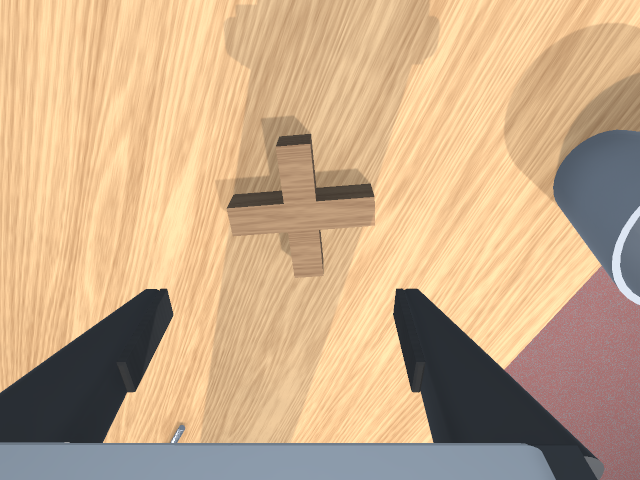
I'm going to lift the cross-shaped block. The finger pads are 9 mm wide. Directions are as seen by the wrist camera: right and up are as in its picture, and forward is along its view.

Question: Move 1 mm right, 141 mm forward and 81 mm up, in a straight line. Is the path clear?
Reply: No

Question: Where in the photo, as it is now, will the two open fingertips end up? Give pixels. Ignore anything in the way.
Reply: (259, 133) and (351, 133)

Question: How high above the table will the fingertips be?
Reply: -13 mm

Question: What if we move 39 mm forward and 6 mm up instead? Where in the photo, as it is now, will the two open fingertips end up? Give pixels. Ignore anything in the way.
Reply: (213, 267) and (373, 267)
